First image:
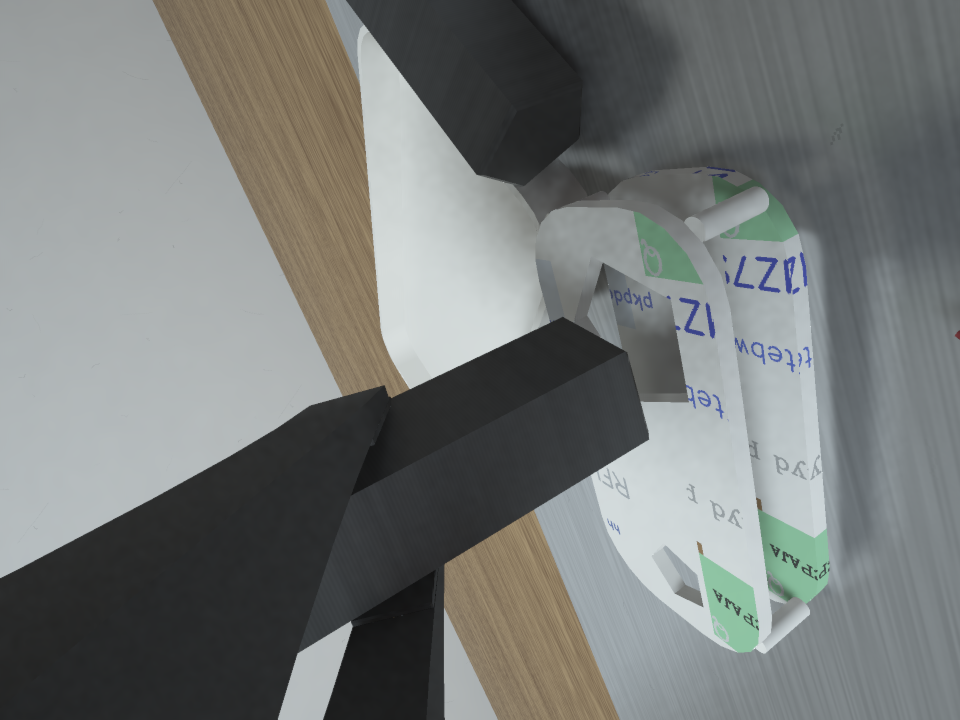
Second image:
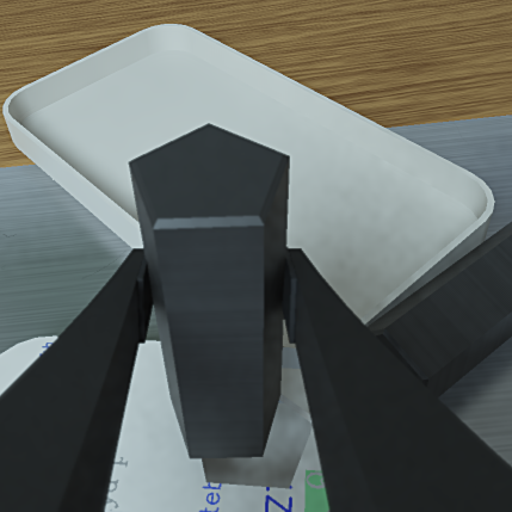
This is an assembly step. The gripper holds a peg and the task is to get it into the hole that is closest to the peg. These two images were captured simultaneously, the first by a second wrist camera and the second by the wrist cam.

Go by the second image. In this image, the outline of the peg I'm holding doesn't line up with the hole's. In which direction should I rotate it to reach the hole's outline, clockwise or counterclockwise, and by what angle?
Clockwise, 6°.
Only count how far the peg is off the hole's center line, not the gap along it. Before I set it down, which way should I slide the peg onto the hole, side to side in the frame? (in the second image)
Right
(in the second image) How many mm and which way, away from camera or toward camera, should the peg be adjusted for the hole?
1.4 mm toward the camera.
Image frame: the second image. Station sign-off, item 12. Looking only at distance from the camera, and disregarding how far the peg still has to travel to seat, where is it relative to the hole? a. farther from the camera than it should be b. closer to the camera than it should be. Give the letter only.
a
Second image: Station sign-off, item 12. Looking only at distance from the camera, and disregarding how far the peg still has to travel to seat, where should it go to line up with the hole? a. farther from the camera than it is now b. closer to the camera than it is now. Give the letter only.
b
